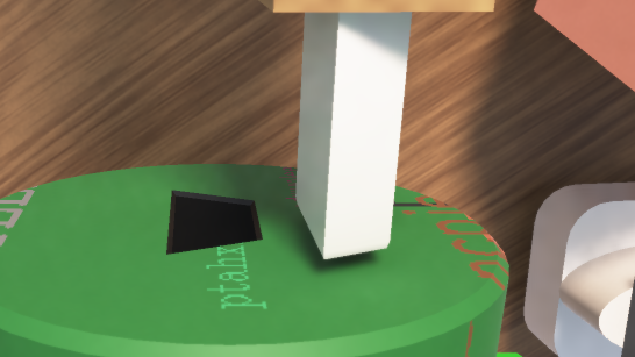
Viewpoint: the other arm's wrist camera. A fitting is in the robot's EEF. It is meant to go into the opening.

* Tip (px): [341, 229]
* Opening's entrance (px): [213, 218]
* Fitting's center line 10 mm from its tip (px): [348, 126]
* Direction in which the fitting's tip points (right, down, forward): [0.00, 0.91, 0.41]
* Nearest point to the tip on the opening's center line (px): [214, 201]
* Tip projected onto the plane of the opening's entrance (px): [340, 247]

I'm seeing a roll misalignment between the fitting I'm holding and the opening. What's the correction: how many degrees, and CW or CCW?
2° CW

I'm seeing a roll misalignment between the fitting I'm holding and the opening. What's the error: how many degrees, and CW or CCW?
2° CCW

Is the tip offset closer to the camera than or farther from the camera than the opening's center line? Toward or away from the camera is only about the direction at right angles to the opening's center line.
Closer

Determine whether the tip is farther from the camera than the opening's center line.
No

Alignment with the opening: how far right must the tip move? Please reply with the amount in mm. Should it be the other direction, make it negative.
-13.1

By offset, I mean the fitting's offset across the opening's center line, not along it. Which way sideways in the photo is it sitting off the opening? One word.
right
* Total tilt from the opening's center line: 0°
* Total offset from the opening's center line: 15.5 mm
